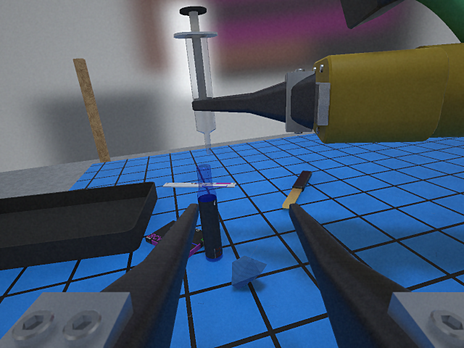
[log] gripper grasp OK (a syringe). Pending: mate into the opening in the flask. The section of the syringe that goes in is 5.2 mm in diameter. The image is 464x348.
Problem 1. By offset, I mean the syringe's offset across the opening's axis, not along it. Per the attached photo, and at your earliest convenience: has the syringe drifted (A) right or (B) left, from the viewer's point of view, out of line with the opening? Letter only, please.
A

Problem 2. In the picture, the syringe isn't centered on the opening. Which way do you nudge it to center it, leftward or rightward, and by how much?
Leftward, 6.2 mm

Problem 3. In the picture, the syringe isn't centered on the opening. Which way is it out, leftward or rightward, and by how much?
Rightward, 6.2 mm
